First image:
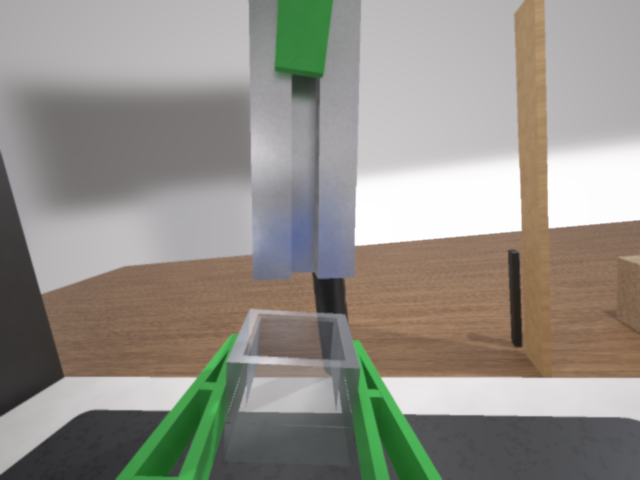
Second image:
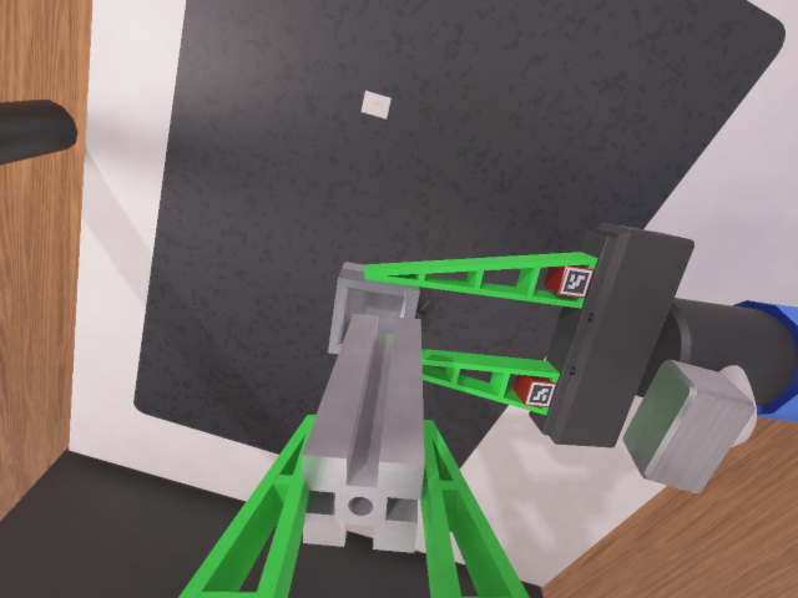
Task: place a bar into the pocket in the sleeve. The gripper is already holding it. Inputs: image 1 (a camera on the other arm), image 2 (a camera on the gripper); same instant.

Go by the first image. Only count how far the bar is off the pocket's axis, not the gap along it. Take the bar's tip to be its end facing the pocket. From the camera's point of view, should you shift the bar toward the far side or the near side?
The far side
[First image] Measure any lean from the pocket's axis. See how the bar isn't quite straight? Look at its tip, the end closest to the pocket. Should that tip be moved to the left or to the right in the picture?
Left
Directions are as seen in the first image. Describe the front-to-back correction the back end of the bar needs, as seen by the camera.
Leaning toward the camera
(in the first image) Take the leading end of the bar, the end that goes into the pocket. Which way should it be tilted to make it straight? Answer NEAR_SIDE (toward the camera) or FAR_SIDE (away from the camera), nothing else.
FAR_SIDE
